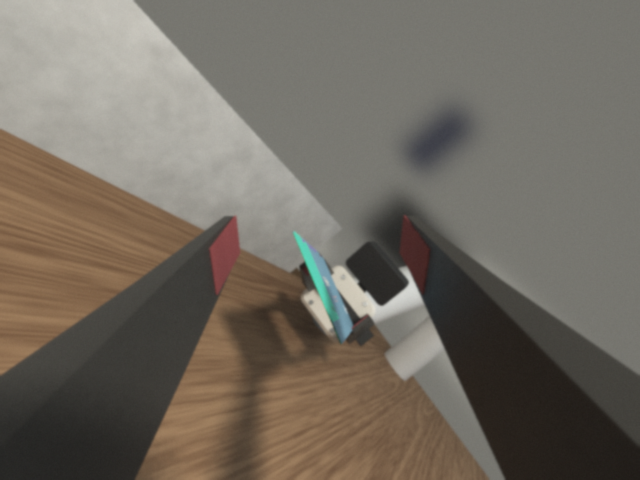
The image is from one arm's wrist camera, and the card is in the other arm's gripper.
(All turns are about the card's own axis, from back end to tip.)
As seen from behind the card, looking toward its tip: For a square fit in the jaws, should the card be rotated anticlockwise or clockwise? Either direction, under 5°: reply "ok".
Clockwise
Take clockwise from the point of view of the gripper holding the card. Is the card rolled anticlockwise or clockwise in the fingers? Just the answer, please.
Anticlockwise
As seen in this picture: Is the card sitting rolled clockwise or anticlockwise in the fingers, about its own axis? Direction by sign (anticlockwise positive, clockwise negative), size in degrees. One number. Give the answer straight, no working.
-14
